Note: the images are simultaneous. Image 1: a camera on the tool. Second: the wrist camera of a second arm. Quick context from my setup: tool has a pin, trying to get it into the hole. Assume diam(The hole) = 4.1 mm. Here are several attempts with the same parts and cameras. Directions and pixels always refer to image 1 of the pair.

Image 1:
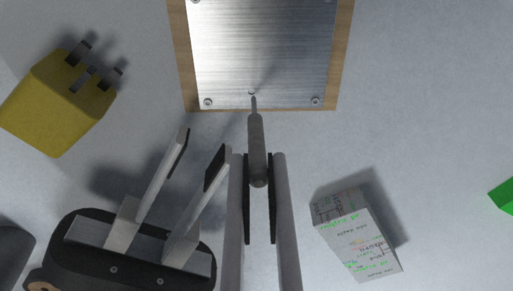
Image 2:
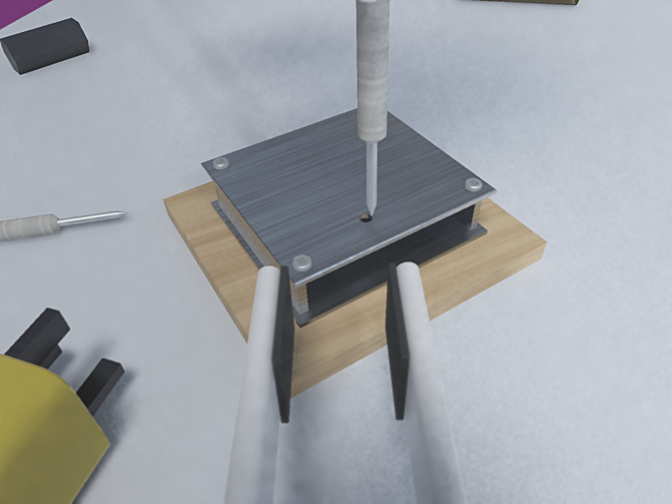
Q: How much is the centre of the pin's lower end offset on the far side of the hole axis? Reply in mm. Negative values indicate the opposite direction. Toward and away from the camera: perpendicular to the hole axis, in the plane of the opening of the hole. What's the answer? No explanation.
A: 1.5
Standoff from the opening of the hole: 1.6 mm

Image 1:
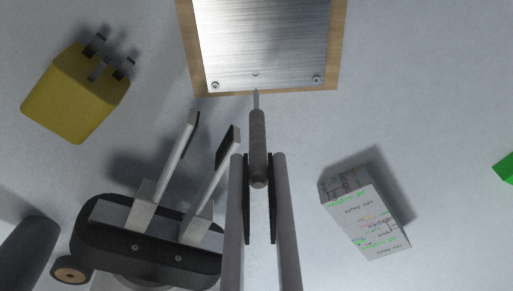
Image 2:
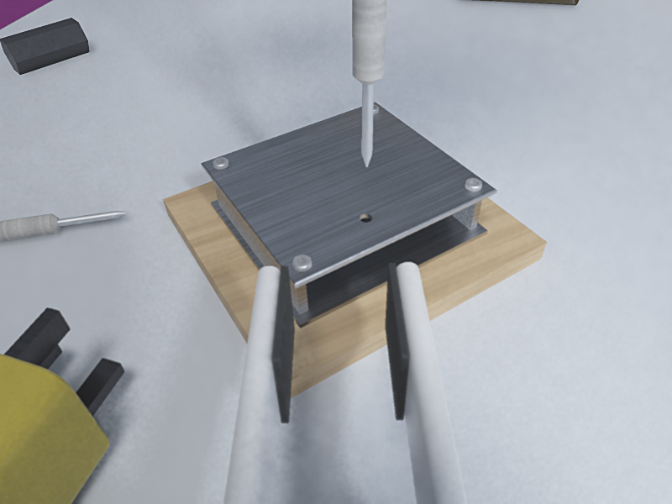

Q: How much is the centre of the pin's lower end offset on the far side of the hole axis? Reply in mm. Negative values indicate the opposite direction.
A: 0.0
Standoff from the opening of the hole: 19.5 mm
